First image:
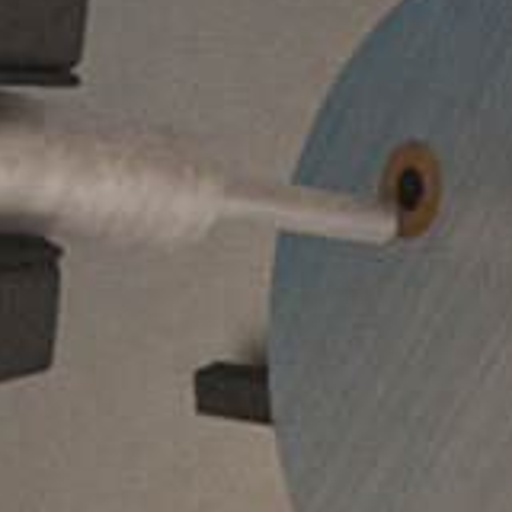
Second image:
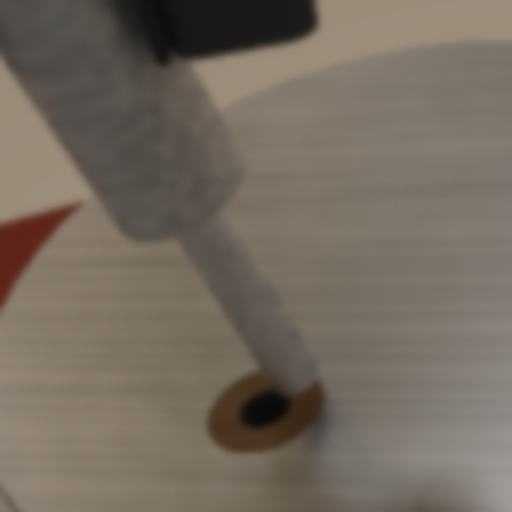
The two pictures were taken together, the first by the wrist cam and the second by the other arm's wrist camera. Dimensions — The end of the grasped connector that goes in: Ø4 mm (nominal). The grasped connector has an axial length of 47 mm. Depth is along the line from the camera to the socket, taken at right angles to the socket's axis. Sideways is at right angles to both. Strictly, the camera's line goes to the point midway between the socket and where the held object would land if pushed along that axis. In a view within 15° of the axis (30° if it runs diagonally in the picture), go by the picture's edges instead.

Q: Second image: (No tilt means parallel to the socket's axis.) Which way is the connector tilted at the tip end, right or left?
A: Right
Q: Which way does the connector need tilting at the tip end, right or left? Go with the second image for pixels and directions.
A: Left
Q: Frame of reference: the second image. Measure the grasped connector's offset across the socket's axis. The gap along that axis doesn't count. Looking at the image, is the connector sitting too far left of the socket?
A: No
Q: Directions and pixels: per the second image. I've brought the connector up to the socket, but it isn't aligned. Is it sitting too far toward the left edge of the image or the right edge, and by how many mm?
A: The right edge, 3.3 mm
